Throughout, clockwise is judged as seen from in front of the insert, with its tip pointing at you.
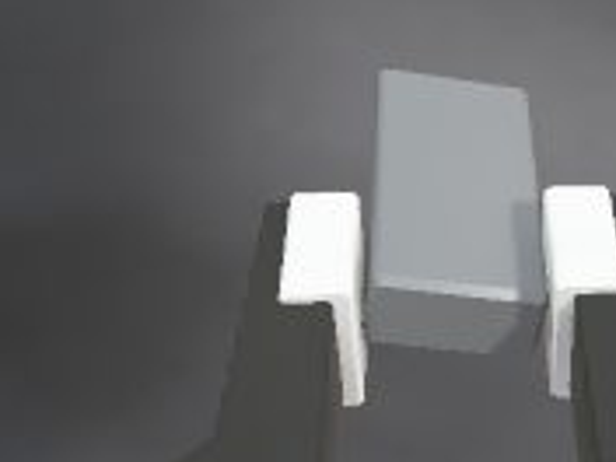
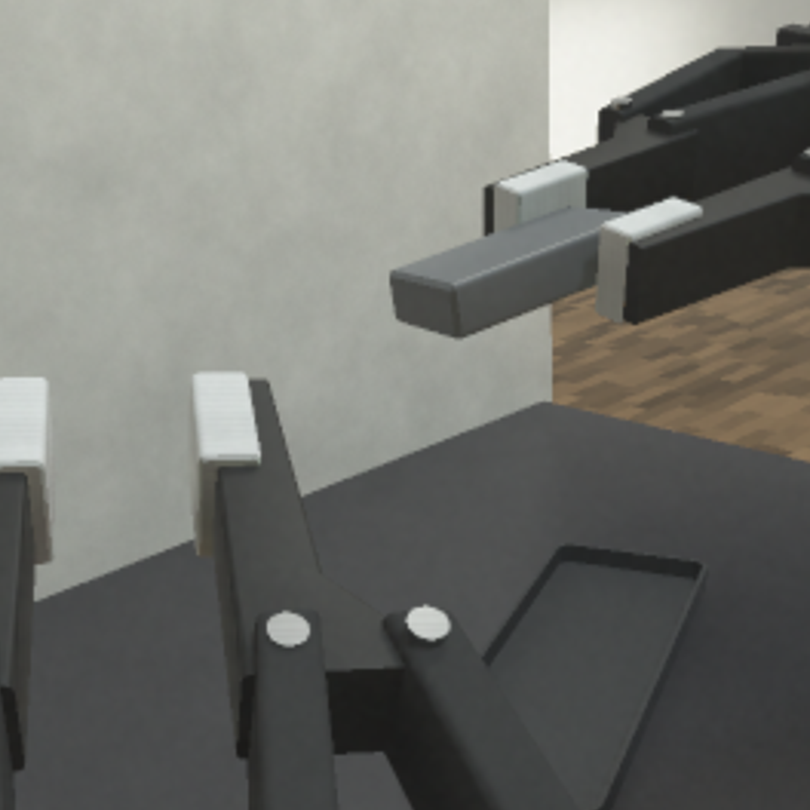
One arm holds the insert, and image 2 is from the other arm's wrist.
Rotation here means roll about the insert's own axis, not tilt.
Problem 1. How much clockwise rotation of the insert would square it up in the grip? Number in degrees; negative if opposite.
11

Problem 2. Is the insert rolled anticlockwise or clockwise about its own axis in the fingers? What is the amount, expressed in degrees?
11 degrees anticlockwise
